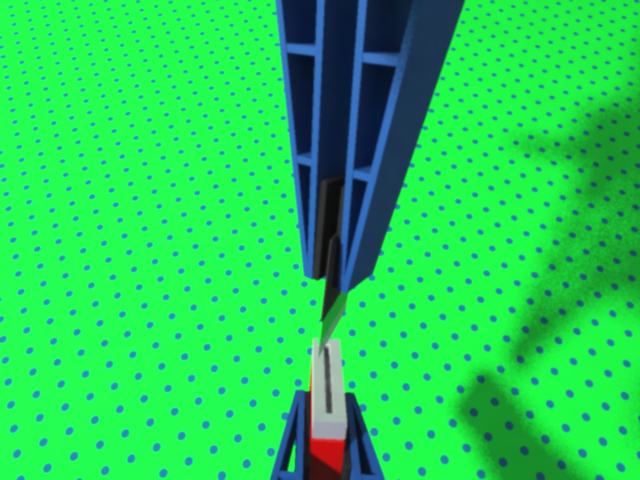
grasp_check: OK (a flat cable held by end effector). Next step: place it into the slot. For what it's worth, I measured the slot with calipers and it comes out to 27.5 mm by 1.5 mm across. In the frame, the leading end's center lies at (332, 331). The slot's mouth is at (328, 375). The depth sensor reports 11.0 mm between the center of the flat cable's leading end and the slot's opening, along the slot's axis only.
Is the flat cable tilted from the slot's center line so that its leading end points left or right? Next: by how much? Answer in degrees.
left, 1.5 deg
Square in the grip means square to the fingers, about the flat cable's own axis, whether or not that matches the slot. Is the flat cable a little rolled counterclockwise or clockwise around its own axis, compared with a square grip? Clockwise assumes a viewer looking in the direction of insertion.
counterclockwise
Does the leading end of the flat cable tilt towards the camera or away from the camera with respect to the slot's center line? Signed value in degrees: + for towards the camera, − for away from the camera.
1.6
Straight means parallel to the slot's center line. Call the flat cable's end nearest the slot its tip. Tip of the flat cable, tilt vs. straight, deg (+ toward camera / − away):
1.6°
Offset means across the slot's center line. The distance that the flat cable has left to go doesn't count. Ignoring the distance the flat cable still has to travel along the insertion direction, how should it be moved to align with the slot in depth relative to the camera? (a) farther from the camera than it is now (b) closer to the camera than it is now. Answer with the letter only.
b
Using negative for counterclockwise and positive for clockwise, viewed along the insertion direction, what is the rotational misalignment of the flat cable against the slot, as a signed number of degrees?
+18.4°
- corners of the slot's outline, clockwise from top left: (324, 344), (329, 344), (333, 412), (326, 412)
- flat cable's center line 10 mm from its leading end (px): (336, 297)
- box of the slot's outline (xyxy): [324, 344, 333, 412]
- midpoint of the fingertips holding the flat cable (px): (339, 274)
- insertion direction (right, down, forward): [-0.08, 0.92, 0.37]
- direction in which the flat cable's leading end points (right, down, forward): [-0.11, 0.93, 0.35]
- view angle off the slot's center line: 52.3 deg
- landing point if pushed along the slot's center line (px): (328, 366)
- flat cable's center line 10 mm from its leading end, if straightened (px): (335, 298)
